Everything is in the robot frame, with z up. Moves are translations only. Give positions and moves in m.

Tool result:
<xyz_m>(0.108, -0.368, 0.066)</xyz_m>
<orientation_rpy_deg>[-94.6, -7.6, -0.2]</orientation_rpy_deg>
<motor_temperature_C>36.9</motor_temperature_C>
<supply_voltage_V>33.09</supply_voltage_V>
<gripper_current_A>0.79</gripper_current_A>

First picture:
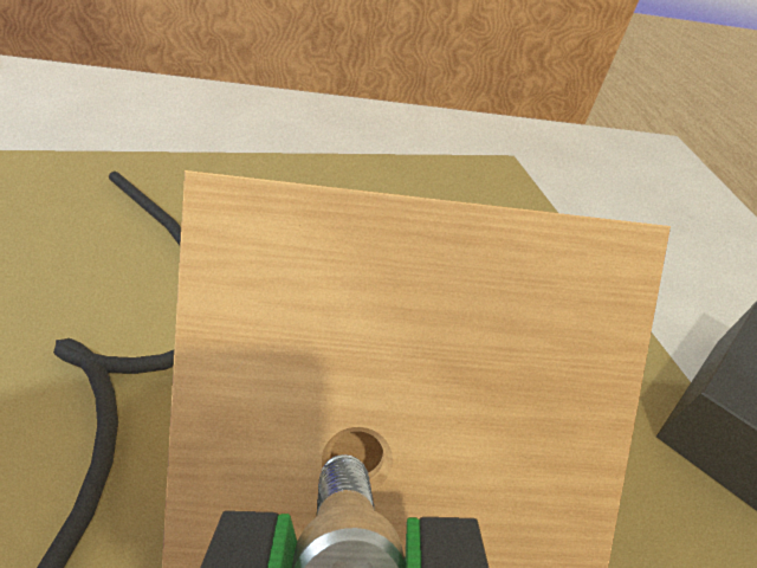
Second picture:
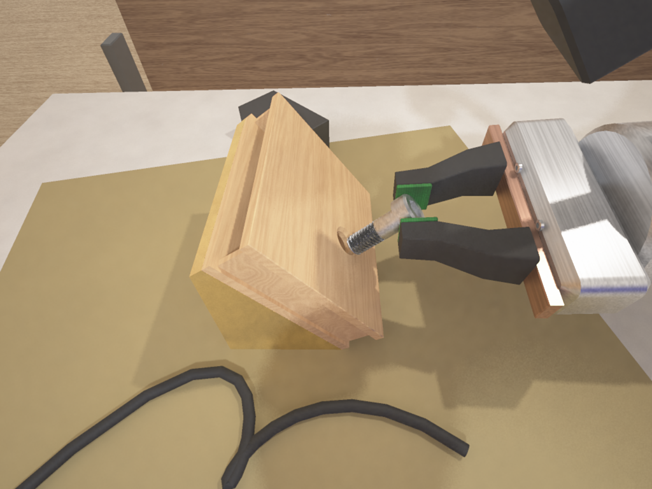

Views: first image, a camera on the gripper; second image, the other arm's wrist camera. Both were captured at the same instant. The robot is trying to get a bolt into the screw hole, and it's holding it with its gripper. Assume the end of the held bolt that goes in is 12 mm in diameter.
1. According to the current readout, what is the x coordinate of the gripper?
0.108

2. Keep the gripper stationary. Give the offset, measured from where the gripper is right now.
(0.000, 0.000, 0.000)
